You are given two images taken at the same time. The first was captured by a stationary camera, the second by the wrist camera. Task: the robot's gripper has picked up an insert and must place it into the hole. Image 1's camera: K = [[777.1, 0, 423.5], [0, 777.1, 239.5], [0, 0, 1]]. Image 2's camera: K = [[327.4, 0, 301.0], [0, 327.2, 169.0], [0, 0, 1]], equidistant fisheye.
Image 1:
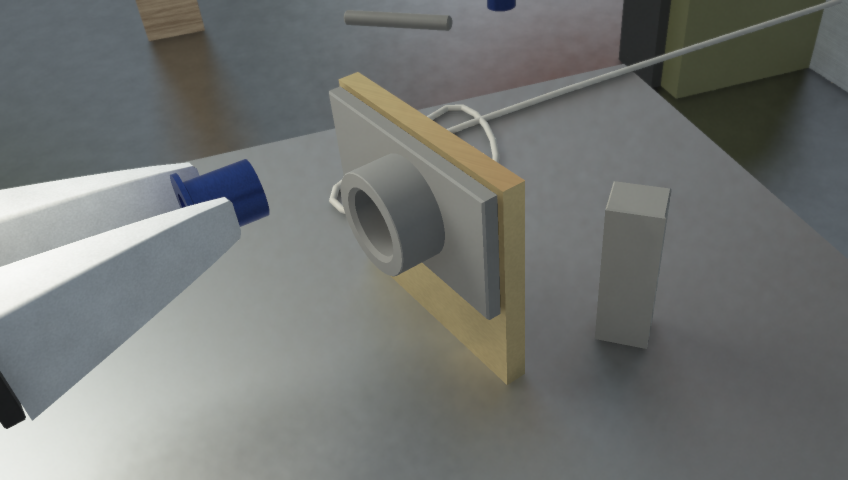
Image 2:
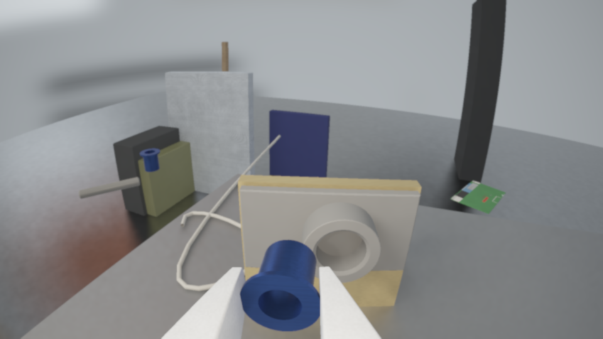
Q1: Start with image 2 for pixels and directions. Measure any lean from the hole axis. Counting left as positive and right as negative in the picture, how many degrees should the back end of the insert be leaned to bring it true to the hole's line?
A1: -5°

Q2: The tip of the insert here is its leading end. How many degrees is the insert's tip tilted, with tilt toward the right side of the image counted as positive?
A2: 5°

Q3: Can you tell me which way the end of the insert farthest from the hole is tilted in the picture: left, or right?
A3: Left

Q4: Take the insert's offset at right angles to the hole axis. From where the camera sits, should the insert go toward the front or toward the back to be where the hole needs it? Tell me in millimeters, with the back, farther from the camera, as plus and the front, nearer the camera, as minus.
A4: +20.3 mm

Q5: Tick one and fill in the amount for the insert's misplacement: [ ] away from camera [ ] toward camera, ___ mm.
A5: Toward camera, 20.3 mm

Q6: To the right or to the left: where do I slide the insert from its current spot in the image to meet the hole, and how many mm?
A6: To the right, 24.4 mm
